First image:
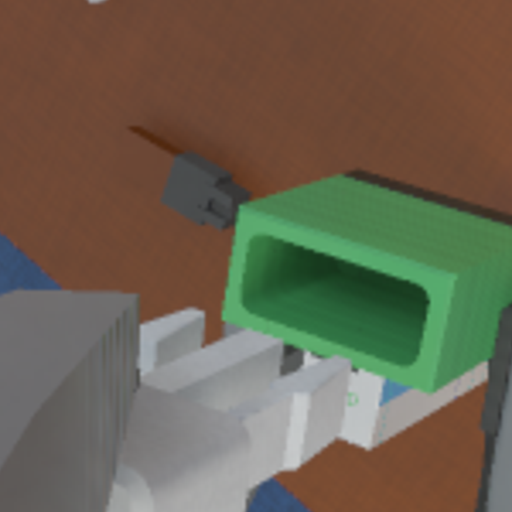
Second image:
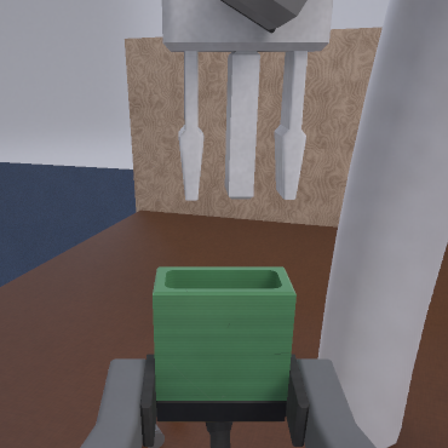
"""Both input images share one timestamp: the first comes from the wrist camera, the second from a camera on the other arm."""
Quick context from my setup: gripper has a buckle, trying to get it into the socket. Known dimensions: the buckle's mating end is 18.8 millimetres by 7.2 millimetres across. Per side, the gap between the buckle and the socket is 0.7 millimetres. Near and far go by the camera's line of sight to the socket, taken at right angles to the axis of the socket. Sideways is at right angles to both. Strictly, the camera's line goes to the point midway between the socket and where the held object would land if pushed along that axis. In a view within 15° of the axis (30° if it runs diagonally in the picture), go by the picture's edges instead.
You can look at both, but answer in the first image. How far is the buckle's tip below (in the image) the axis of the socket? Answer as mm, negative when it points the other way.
3
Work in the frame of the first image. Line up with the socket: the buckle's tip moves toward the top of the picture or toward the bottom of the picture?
Up
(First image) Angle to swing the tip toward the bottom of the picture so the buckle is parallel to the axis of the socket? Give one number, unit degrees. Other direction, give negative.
0.0
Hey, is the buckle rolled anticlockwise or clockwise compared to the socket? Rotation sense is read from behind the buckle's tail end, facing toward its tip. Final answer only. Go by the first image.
Anticlockwise
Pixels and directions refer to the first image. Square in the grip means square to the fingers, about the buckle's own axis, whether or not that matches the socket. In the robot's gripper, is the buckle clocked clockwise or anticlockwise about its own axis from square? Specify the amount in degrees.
Clockwise, 7.0°
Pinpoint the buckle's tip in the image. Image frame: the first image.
(263, 370)
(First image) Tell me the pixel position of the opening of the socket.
(331, 299)
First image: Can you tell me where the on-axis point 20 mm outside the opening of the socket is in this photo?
(223, 347)
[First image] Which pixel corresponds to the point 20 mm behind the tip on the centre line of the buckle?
(134, 433)
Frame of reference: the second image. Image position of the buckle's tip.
(238, 194)
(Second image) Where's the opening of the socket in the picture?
(222, 278)
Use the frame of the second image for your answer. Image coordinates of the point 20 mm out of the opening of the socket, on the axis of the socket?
(225, 163)
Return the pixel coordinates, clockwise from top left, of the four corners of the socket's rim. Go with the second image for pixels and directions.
(166, 269), (276, 269), (283, 288), (164, 288)
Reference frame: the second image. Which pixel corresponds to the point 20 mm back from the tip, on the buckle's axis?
(243, 55)
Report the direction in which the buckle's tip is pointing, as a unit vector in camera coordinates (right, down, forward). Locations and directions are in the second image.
[0.00, 0.91, 0.41]
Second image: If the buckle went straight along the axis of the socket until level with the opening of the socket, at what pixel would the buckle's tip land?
(235, 284)
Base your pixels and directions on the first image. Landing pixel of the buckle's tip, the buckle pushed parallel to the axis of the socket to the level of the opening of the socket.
(344, 331)
